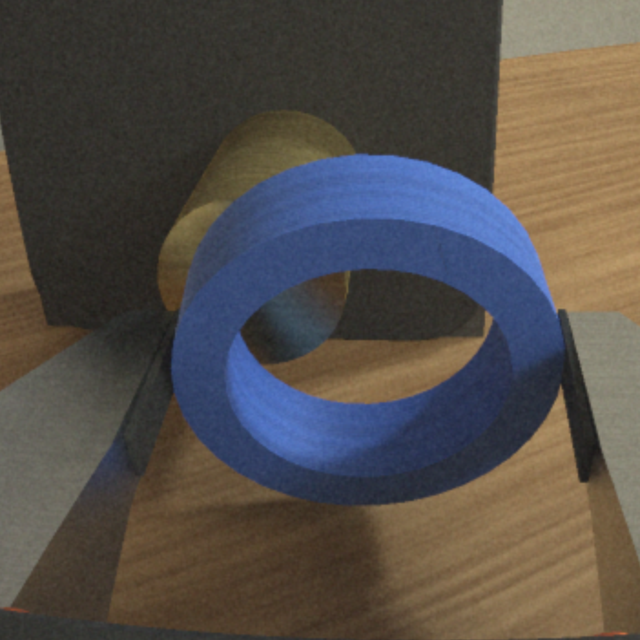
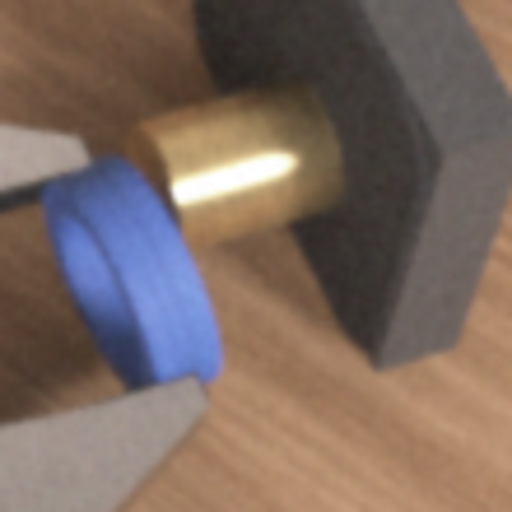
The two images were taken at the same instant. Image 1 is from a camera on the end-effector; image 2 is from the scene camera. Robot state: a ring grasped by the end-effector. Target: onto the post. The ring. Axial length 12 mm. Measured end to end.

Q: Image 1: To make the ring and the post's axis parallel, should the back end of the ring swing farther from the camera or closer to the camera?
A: closer
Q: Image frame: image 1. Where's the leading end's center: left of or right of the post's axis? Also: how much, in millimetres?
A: 14.4 mm right
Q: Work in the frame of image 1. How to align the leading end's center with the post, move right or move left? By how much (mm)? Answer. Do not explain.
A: 14.4 mm left
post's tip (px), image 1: (250, 286)
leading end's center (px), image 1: (365, 312)
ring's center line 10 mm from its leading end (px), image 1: (368, 370)
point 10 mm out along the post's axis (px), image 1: (234, 331)
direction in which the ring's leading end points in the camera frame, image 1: [-0.09, -0.59, 0.80]
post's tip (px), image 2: (153, 189)
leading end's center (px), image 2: (161, 266)
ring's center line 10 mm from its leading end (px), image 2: (111, 290)
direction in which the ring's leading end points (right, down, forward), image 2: [0.90, -0.38, 0.23]
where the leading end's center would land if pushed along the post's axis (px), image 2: (186, 259)
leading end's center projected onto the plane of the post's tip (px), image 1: (368, 291)
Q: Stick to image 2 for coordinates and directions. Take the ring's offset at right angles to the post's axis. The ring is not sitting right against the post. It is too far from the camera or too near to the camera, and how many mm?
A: Too near to the camera, by 6.7 mm.
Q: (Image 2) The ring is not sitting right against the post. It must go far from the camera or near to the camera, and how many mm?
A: Far from the camera, by 6.7 mm.
